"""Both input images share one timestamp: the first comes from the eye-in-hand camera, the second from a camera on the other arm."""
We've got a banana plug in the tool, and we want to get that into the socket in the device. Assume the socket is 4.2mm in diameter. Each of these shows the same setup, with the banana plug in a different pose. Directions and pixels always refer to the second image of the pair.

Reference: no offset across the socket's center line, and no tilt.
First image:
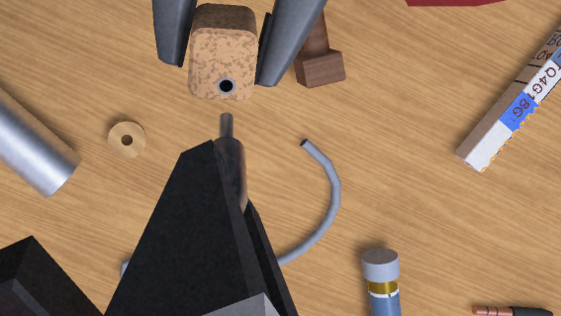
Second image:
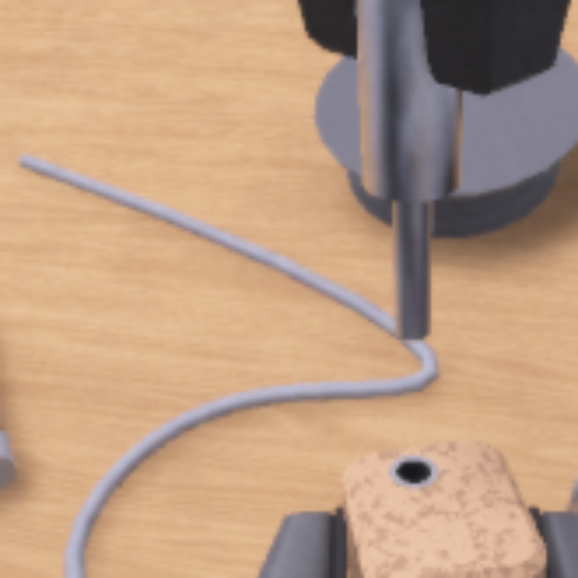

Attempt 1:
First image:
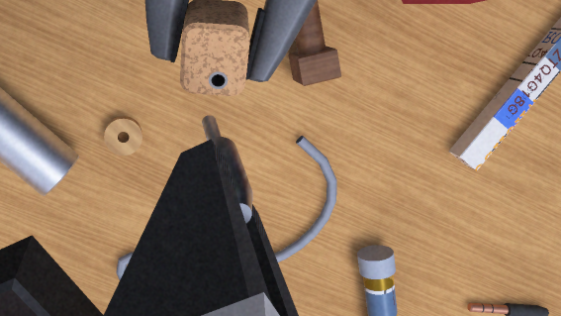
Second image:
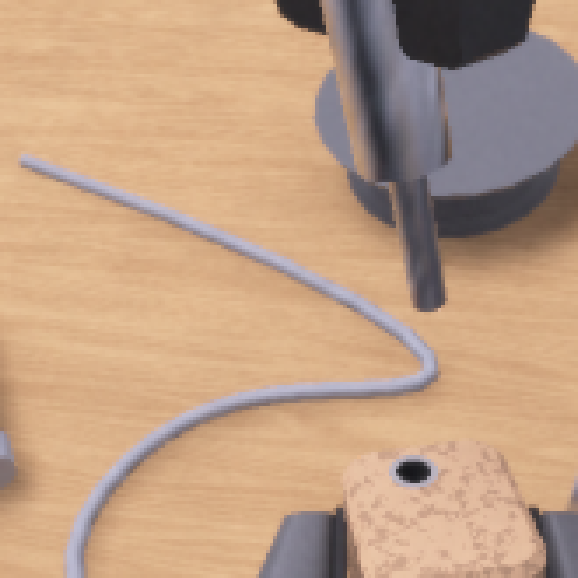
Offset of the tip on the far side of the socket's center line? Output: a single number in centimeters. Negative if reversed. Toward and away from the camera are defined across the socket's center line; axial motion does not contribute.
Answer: 0.22
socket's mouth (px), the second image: [413, 471]
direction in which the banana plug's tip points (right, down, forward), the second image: [0.19, 0.79, 0.59]

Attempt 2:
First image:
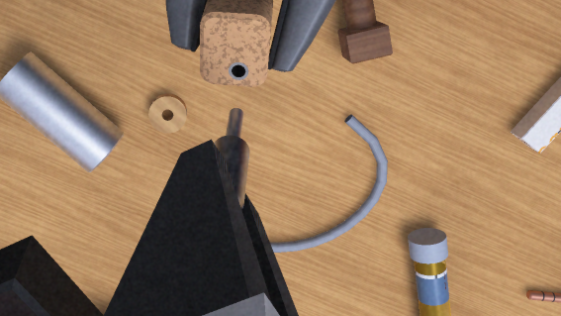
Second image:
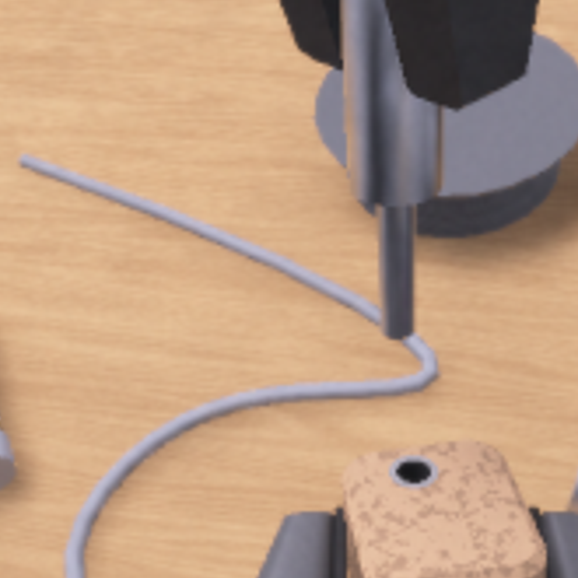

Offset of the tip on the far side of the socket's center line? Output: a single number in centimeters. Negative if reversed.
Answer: 0.30
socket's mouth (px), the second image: [413, 471]
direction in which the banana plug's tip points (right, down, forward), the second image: [0.04, 0.84, 0.54]

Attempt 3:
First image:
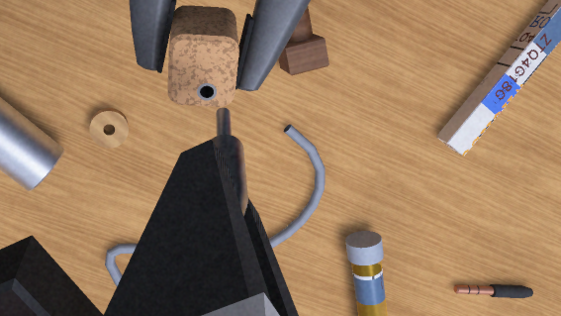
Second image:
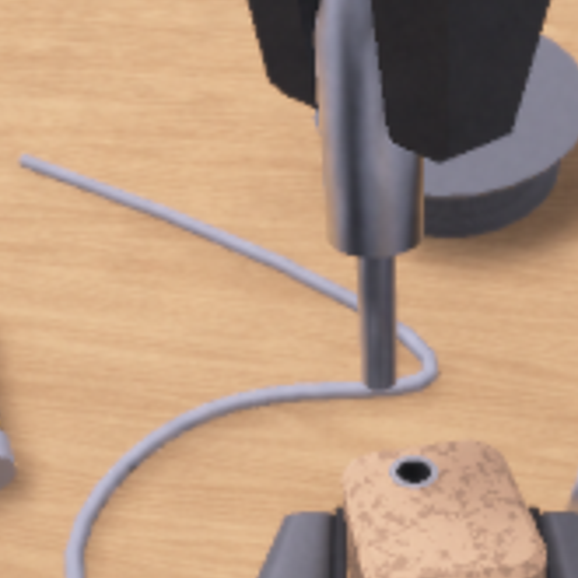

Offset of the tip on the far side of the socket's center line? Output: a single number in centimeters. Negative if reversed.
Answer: -0.34
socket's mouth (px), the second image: [413, 471]
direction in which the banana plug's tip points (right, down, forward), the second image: [0.04, 0.84, 0.54]
